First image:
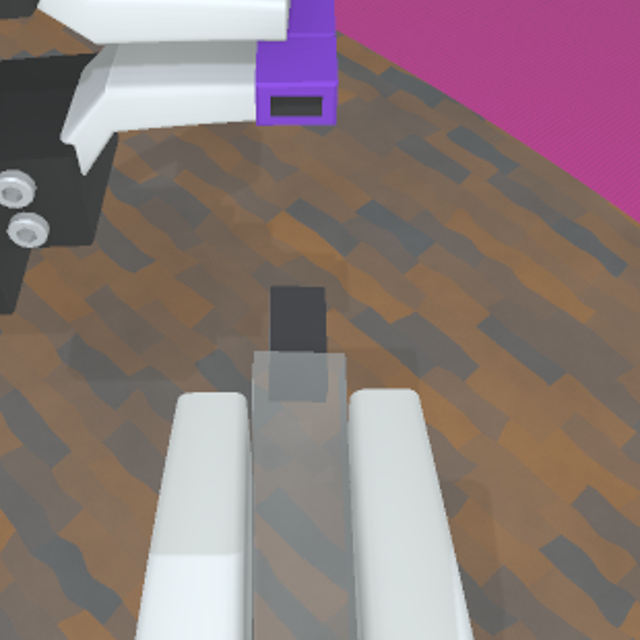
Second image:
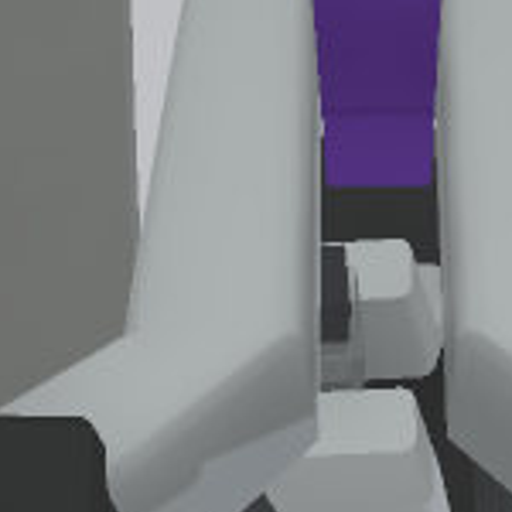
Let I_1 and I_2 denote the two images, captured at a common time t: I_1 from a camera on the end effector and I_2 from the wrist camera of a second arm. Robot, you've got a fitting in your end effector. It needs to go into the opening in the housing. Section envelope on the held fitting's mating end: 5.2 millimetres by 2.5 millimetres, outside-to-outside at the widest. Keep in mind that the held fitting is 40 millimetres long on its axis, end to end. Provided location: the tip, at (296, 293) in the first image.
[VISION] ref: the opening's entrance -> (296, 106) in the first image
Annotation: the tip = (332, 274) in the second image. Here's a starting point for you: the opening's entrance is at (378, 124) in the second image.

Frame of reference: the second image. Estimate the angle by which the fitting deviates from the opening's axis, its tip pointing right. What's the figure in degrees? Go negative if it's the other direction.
3

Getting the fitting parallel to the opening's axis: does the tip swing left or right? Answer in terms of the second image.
left

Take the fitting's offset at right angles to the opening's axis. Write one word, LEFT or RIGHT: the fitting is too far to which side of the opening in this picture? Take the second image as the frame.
LEFT
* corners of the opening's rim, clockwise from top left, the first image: (269, 96), (322, 95), (322, 116), (270, 116)
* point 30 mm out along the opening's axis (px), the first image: (297, 319)
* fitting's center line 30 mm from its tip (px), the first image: (302, 597)
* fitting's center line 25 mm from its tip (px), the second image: (330, 378)
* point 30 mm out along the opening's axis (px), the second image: (380, 302)
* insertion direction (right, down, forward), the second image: [0.05, -0.52, -0.86]
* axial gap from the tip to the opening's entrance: 0.0241 m
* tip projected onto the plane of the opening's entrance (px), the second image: (318, 124)
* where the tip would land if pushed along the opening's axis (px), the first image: (296, 131)
